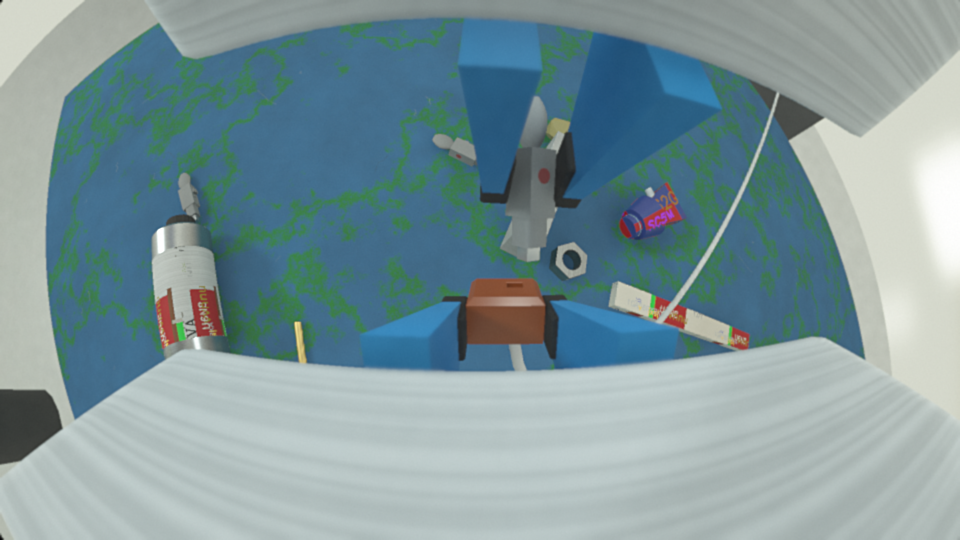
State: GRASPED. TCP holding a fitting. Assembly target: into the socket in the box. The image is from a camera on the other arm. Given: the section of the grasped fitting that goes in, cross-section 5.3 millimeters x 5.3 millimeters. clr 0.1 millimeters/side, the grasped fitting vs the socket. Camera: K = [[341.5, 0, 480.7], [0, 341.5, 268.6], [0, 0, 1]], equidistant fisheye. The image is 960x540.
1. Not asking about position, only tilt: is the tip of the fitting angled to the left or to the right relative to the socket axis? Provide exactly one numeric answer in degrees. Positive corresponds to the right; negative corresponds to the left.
-1.4

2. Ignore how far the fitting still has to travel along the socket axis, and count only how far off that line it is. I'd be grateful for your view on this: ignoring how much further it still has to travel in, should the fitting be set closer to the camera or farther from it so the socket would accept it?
farther

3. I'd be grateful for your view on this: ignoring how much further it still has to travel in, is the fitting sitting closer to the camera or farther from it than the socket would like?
closer

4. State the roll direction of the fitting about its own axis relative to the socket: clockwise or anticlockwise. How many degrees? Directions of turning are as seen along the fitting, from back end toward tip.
Unclear from this view: probably between 20.0 deg anticlockwise and 50.0 deg anticlockwise. A closer look or another angle would help.

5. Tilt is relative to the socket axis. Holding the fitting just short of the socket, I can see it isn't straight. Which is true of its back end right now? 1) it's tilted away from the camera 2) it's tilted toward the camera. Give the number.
1

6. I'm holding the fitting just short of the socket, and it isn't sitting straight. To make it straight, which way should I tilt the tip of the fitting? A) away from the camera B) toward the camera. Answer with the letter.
A

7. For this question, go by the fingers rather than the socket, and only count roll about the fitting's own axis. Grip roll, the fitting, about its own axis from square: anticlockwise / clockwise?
Anticlockwise
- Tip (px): (528, 259)
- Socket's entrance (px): (514, 284)
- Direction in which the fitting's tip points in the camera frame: [-0.01, 0.97, 0.24]
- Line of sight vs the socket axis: 71.3 deg
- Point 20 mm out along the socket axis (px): (515, 228)
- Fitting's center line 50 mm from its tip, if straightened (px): (527, 108)
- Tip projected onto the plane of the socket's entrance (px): (527, 288)
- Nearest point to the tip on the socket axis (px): (515, 257)
